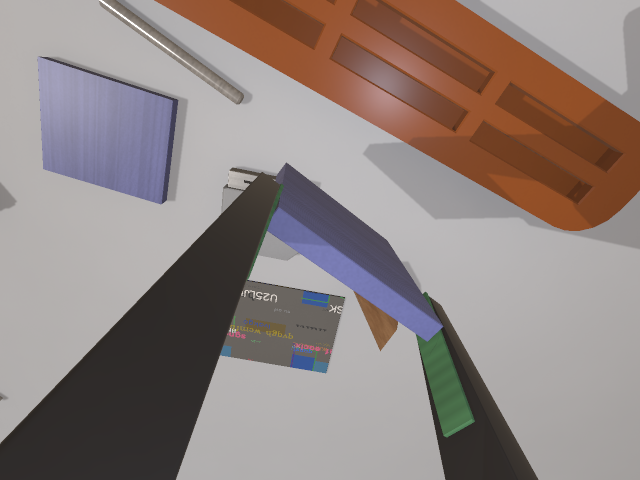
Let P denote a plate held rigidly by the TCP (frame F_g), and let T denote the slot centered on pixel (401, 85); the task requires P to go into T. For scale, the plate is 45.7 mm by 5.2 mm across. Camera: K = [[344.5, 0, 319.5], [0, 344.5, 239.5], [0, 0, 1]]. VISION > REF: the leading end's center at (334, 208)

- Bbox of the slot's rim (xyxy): [331, 35, 469, 131]
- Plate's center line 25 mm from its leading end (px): (343, 234)
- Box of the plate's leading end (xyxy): [276, 162, 387, 250]
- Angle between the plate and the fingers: 10 degrees
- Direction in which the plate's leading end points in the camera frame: [-0.06, -0.37, 0.93]

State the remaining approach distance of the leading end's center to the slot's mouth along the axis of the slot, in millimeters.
Can't tell exactly when looking along the axis: roughly 4 to 17 mm. A look from the side would settle it.
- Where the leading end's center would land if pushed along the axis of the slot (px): (335, 200)

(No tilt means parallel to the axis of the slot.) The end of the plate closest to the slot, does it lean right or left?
It leans left.

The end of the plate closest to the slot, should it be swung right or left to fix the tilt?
It should be swung right.

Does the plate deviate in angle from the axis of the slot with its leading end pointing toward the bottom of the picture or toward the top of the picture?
Down

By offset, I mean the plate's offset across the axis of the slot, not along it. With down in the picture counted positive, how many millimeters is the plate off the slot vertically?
39.1 mm

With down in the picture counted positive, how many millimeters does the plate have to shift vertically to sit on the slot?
-39.1 mm

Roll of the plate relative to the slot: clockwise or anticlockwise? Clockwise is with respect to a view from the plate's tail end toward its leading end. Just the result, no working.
Clockwise
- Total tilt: 8 degrees
